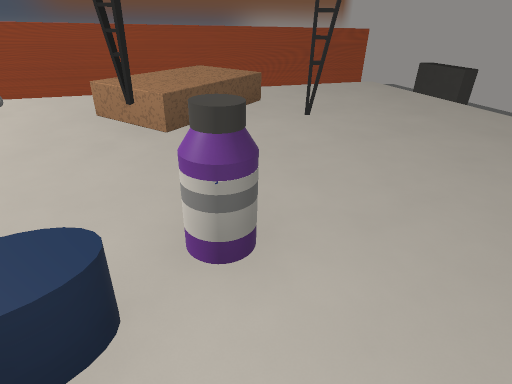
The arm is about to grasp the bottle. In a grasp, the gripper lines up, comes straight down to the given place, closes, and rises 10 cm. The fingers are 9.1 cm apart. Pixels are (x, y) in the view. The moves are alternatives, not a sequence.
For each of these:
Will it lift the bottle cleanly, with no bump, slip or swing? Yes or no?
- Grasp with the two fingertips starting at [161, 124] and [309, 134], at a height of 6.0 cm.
No
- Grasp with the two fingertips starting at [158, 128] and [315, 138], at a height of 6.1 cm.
No
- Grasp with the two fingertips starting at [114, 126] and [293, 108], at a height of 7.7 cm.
Yes
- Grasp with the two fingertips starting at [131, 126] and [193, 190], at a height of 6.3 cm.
No
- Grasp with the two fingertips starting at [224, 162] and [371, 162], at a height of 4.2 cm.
No
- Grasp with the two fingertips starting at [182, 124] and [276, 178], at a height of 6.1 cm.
Yes
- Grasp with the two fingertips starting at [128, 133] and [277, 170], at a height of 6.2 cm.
No
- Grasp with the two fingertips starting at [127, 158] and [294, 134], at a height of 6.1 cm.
Yes
